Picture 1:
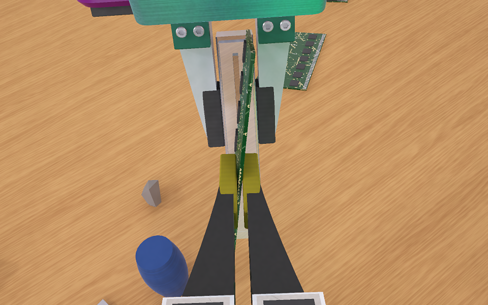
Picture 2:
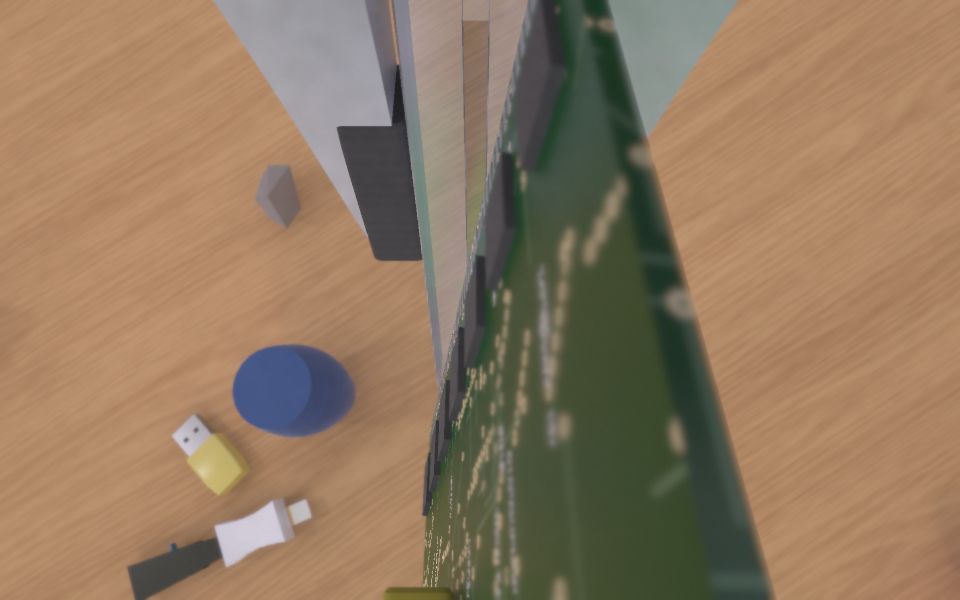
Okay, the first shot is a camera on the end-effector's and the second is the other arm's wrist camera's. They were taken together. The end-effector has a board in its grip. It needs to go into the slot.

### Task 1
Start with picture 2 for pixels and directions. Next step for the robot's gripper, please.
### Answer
Turn the board 9 degrees counterclockwise, as seen from its back end. Move the board 1.2 mm right and 13.8 mm away from the camera. Then slide it straight in.
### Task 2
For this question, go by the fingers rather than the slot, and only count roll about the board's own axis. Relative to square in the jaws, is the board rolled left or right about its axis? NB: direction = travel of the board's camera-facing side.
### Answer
Right
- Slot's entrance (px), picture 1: (242, 150)
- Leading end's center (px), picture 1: (238, 129)
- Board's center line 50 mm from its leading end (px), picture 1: (239, 174)
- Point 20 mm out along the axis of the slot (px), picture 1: (242, 167)
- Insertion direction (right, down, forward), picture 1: [-0.03, -0.42, 0.91]
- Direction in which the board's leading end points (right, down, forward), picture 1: [-0.03, -0.40, 0.92]
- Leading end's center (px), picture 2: (468, 286)
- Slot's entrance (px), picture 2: (475, 311)
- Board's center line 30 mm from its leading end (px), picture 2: (466, 499)
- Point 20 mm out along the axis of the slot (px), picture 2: (475, 424)
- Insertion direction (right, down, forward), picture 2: [0.00, -0.81, 0.58]
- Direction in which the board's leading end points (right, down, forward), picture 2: [0.00, -0.80, 0.60]
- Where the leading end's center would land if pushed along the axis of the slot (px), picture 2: (468, 259)
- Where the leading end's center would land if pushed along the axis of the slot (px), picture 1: (238, 126)
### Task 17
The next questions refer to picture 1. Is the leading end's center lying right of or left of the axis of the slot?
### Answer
Left
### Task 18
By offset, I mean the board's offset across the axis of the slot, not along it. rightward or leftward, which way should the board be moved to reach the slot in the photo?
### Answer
rightward
